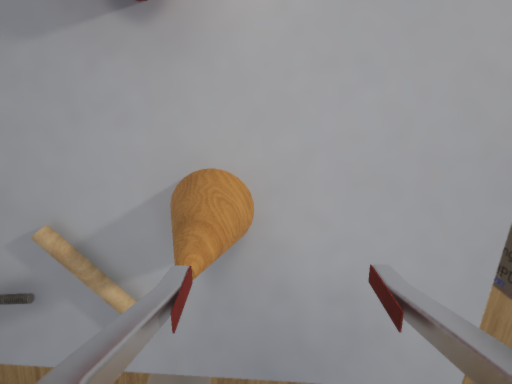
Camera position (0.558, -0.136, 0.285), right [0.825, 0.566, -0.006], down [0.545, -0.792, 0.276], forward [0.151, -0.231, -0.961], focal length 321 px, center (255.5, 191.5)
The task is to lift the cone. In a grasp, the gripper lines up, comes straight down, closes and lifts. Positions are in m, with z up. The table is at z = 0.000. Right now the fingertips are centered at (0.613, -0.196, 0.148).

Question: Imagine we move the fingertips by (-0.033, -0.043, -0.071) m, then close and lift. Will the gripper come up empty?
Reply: No

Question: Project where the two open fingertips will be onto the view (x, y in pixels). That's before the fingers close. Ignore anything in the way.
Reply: (140, 243) and (260, 242)

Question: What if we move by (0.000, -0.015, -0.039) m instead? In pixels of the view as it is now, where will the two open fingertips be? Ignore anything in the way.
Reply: (192, 258) and (331, 257)

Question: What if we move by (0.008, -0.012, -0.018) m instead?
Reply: (199, 280) and (354, 279)

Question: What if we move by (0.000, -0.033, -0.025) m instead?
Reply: (171, 293) and (317, 292)

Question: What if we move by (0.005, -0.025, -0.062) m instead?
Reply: (196, 257) and (320, 256)
